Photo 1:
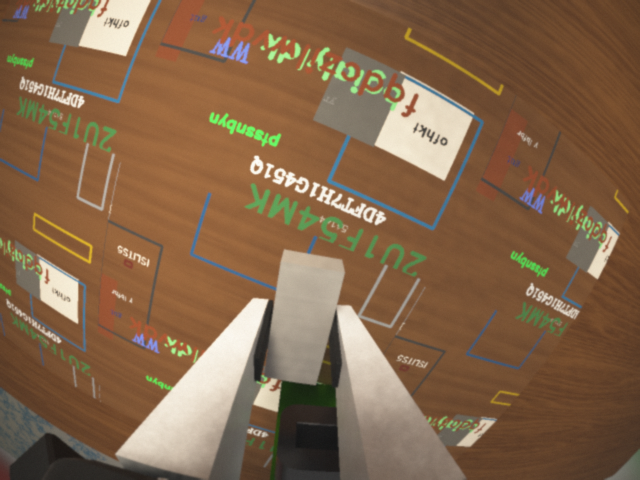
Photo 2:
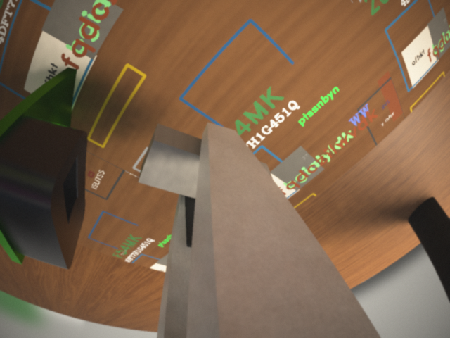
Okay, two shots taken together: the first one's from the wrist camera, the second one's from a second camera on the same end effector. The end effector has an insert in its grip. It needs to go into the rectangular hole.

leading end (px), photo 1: (290, 372)
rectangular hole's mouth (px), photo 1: (323, 436)
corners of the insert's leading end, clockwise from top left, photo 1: (267, 359), (315, 367), (315, 385), (263, 377)
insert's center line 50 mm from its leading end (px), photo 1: (312, 261)
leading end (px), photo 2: (147, 153)
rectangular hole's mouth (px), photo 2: (71, 191)
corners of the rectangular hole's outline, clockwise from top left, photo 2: (77, 157), (77, 197), (68, 223), (63, 183)
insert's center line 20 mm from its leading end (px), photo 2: (195, 168)
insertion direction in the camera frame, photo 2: [-0.89, -0.25, -0.39]
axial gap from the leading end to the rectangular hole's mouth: 25.5 mm
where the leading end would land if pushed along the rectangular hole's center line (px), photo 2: (83, 135)
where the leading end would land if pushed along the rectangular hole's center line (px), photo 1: (286, 411)
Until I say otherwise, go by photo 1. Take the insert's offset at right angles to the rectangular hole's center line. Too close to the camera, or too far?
Too far.
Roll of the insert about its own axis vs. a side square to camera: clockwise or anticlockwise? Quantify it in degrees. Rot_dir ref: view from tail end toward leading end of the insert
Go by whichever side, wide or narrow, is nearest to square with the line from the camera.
anticlockwise, 3.9 deg
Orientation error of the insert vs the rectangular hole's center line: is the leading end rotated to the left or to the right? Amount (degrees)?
left, 3.1 deg
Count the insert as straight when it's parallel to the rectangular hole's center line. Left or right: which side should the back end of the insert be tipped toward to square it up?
Left
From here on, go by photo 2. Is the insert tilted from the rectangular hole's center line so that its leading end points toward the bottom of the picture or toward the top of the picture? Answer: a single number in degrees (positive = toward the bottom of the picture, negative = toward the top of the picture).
-2.3
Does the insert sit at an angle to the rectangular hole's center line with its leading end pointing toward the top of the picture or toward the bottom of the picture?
up
